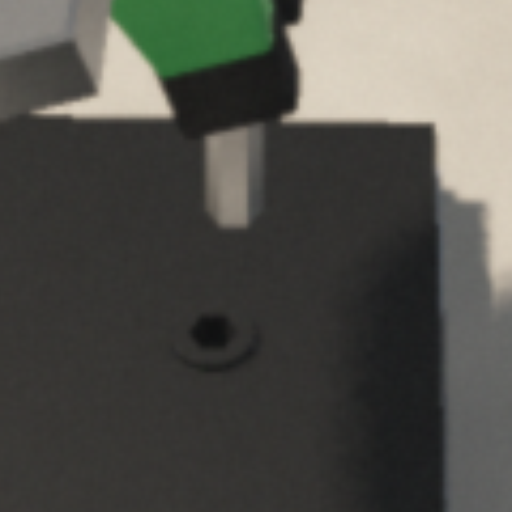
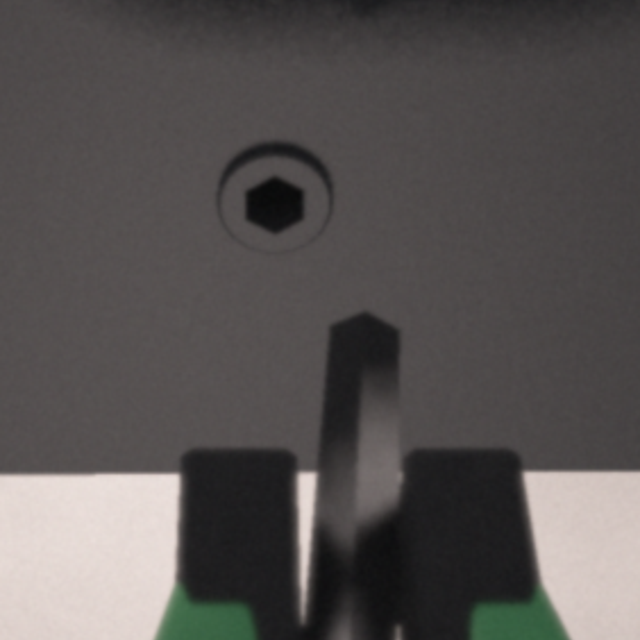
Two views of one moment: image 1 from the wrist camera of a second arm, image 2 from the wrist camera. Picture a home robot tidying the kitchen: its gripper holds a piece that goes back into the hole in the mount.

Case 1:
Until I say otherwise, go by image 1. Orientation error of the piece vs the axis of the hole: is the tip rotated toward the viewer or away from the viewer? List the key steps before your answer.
If it were straight, the piece would be seen about 47° from end-on
It's seen about 53° from end-on
Its back end leans 53 - 47 = 6° away from the viewer, so its tip points toward the viewer
Final answer: Toward

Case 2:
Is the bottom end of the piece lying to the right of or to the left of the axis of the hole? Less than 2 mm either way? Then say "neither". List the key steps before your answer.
Tip at [234, 213], hole at [213, 331]
Gap along the axis ≈ 29.1 mm
Pushed straight in, it lands at [233, 370]
Its miss has a component of 19.9 px to the right
Scale that way ≈ 6.98 px/mm
Offset = 19.9 / 6.98 = 2.9 mm
Final answer: Right

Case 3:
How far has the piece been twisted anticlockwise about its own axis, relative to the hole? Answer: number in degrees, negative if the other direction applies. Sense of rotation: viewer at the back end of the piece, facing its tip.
0

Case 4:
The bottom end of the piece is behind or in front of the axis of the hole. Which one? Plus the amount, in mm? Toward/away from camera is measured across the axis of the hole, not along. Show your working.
Image 1: tip at [234, 213], hole at [213, 331]
Image 2: tip at [364, 341], hole at [275, 205]
Let g be the gap along the axis, d the offset away from image 1's camera, and s the offset to the right in image 1
s ≈ 2.9 mm
In image 1 it looks 14.5 mm out along the axis: 0.68 g + 0.73 d - 0.01 s = 14.5
In image 2 it looks 7.2 mm across the axis (right is positive): -1.0 d - 0.02 s = 7.2
Solving: g = 29.2 mm, d = -7.3 mm
Final answer: In front, 7.3 mm
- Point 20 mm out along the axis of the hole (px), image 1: [212, 227]
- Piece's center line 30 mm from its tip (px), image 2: [350, 614]
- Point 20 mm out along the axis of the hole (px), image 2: [278, 312]
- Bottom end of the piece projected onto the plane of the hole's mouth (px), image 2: [342, 178]

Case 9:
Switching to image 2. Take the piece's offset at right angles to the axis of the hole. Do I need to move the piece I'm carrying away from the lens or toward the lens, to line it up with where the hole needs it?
I need to move it away from the lens.

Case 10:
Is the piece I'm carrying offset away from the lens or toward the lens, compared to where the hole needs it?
It's offset toward the lens.

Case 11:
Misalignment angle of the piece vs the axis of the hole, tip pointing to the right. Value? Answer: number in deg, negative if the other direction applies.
6

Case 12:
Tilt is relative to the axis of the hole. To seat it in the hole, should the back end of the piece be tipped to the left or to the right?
right
